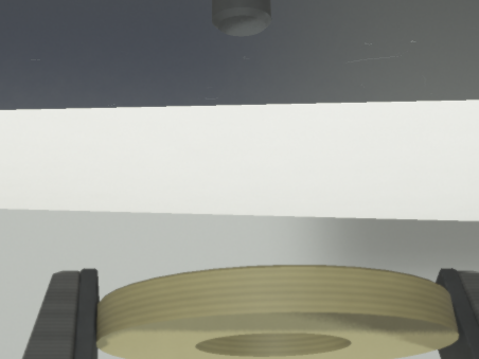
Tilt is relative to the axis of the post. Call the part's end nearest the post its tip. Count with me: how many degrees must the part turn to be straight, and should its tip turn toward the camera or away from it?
4.4 degrees, toward the camera.
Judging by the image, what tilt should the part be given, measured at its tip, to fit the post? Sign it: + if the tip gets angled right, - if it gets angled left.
3.1°
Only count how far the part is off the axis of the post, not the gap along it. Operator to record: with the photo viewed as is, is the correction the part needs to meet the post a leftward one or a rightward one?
Leftward
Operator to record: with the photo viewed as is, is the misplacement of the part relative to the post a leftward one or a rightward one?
Rightward
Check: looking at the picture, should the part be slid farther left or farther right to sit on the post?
Farther left
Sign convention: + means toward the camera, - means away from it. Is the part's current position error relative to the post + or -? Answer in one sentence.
The error is -.
